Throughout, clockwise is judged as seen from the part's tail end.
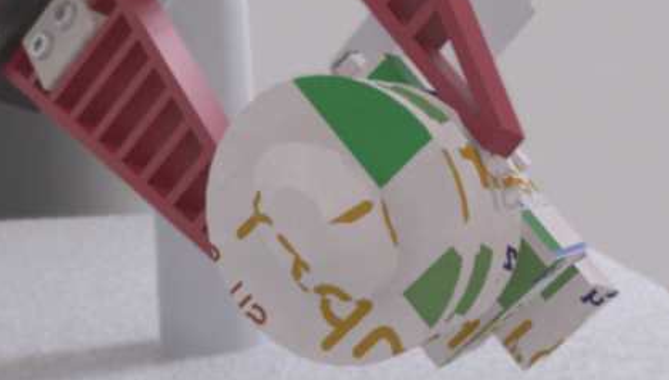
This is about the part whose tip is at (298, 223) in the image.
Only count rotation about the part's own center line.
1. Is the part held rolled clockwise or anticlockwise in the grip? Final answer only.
anticlockwise
